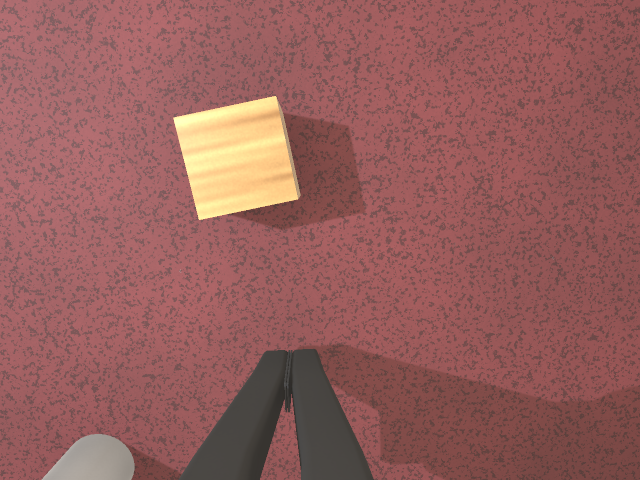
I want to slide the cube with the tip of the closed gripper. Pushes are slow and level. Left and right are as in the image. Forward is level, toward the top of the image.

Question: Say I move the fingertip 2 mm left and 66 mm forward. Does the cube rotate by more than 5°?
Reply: Yes.

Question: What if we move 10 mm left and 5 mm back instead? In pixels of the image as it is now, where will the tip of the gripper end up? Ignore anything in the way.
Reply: [263, 375]
